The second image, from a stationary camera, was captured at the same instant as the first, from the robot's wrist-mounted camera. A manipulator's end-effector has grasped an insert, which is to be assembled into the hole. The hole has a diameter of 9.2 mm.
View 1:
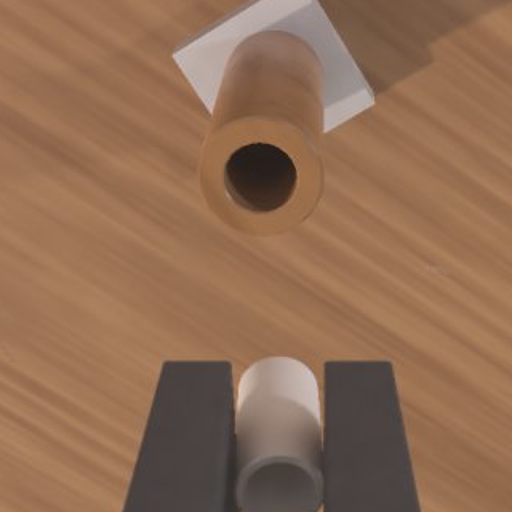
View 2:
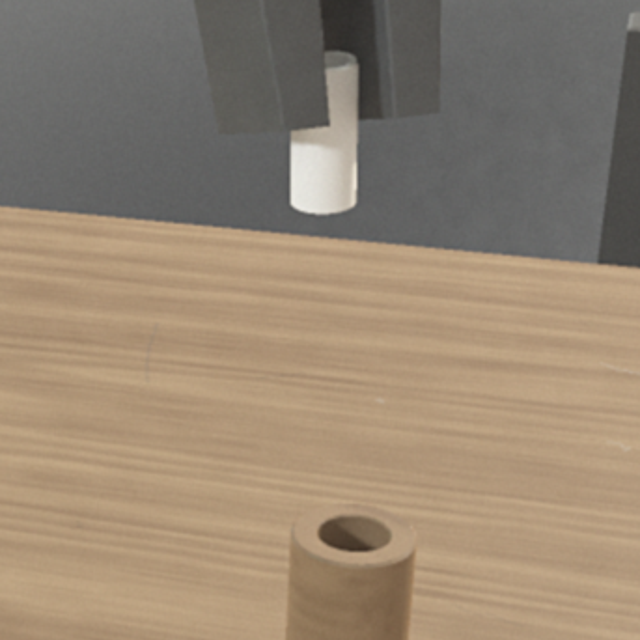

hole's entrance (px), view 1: (260, 178)
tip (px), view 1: (278, 391)
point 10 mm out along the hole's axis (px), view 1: (256, 206)
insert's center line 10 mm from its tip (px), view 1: (279, 447)
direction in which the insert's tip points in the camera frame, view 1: [-0.06, -0.41, 0.91]
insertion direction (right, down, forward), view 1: [-0.02, -0.41, 0.91]
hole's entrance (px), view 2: (353, 532)
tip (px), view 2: (323, 201)
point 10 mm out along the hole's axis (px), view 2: (358, 463)
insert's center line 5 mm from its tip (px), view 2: (323, 161)
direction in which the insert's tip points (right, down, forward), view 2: [0.06, 0.88, 0.47]
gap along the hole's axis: 42.6 mm
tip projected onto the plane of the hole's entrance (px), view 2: (306, 513)
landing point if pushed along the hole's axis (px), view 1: (289, 227)

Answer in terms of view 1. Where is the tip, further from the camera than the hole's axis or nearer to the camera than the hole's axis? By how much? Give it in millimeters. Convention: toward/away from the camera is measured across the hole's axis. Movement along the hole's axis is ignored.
further, 6.1 mm

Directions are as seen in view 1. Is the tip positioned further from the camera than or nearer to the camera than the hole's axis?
further

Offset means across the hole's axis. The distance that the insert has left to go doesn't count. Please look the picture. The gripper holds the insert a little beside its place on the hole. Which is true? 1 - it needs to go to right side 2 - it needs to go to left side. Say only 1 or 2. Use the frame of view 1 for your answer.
2

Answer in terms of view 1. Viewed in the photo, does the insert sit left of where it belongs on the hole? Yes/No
No

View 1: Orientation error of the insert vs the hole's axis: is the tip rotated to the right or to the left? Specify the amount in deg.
left, 2 deg

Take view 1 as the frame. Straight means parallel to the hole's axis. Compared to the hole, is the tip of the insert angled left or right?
Left.
